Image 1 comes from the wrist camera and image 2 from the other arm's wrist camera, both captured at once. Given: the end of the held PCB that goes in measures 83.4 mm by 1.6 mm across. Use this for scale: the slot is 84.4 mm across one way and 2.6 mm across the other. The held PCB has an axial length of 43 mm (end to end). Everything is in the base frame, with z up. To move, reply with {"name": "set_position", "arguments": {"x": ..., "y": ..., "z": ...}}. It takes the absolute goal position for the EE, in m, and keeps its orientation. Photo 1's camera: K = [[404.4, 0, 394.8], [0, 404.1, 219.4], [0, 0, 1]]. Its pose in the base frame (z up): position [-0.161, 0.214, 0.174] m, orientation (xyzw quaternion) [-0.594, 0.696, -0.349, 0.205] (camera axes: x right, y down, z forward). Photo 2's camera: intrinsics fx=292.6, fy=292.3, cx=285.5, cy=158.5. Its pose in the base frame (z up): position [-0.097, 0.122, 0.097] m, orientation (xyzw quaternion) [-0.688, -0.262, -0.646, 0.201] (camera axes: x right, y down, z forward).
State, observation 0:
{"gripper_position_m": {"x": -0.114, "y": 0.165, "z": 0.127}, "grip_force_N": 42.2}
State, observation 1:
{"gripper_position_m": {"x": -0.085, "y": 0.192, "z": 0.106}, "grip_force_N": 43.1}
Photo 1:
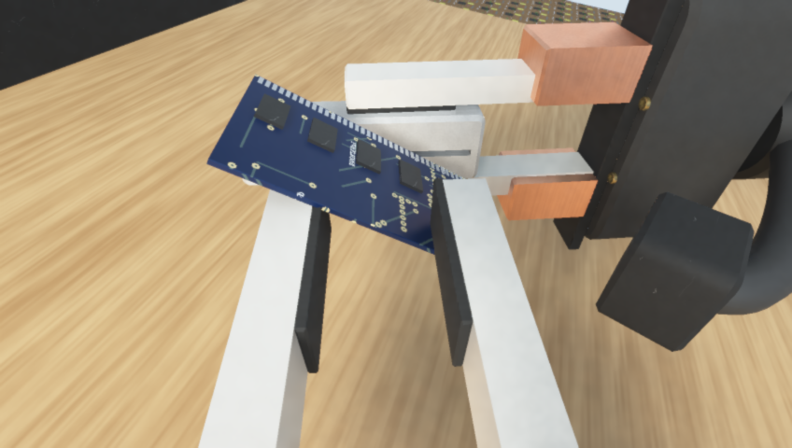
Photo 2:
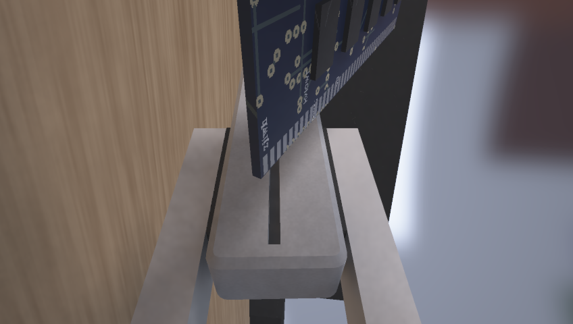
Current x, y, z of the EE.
{"x": -0.085, "y": 0.192, "z": 0.106}
